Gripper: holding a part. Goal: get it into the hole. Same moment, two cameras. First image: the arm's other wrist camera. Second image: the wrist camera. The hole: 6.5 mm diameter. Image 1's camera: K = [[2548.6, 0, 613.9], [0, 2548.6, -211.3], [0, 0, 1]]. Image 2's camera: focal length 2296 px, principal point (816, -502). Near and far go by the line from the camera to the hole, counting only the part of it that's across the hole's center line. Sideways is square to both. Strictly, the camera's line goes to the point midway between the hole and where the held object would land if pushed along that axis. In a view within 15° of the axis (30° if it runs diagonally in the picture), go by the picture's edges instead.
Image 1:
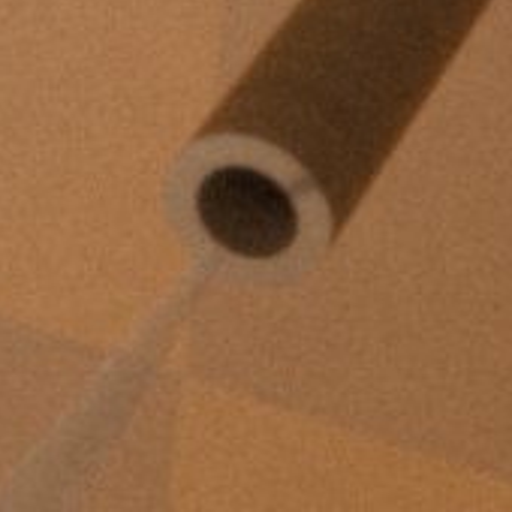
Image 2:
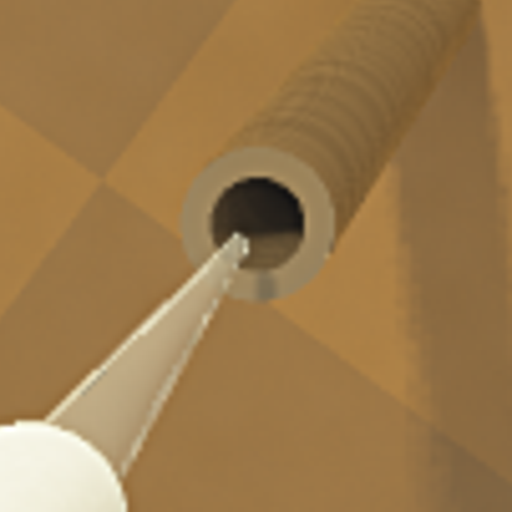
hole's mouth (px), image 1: (246, 212)
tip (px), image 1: (211, 257)
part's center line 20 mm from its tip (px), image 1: (48, 484)
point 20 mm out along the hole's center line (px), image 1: (93, 426)
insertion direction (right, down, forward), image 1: [0.27, -0.40, 0.88]
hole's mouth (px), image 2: (257, 224)
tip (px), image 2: (240, 243)
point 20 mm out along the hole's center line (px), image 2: (174, 334)
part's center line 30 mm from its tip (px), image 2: (96, 432)
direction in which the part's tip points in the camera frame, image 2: [0.00, -0.01, 1.00]
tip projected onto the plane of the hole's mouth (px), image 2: (257, 220)
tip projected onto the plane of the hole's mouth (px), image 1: (243, 213)
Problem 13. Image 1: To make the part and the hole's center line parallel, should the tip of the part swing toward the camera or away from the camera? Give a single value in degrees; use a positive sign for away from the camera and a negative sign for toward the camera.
0.0
